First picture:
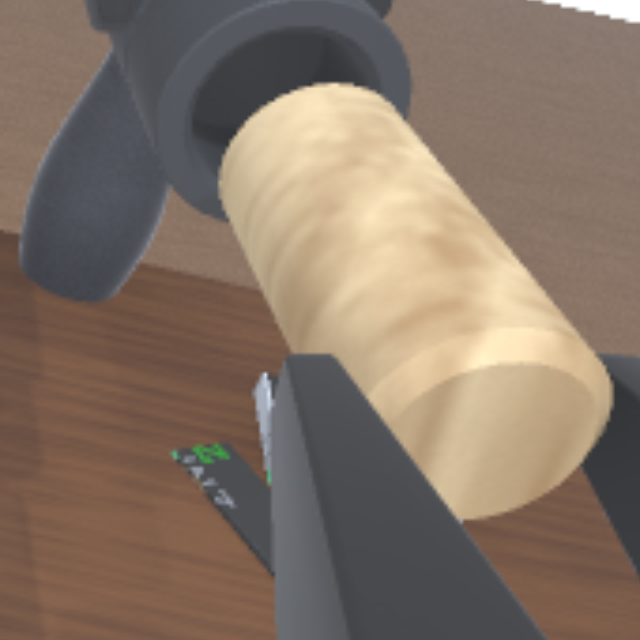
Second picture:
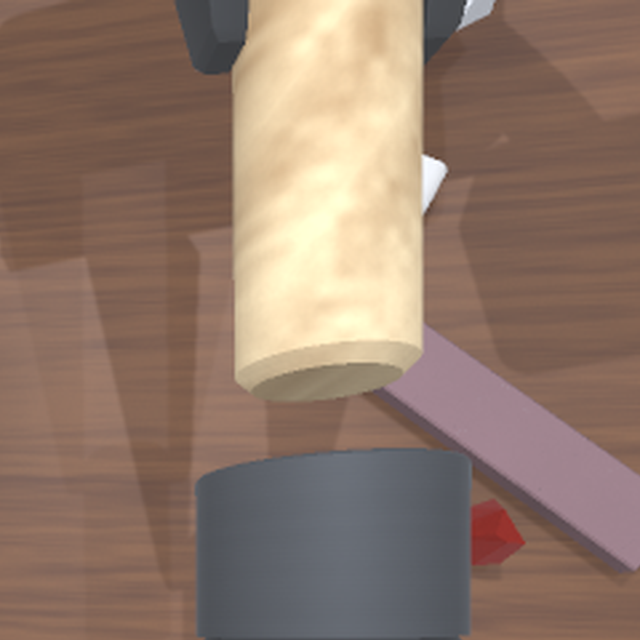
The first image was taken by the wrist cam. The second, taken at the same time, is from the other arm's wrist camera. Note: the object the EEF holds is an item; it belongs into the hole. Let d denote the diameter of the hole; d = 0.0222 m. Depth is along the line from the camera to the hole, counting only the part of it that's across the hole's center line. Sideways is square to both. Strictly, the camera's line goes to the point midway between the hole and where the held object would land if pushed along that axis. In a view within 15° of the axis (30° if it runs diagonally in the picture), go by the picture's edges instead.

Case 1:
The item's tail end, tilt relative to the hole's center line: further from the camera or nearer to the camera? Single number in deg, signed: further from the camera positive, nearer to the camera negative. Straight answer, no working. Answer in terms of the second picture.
0
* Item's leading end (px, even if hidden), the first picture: (307, 161)
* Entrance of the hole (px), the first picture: (281, 119)
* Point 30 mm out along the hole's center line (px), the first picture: (358, 244)
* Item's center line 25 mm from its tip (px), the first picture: (380, 277)
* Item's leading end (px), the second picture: (324, 383)
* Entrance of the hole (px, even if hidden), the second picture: (324, 472)
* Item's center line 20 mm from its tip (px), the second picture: (323, 227)
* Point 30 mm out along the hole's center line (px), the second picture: (324, 239)
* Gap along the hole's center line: 11.5 mm
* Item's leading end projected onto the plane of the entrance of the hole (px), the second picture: (324, 472)
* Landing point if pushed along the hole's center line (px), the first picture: (281, 118)

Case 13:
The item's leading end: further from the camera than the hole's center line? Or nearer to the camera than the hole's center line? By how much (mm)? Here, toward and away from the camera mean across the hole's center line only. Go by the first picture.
0.0 mm
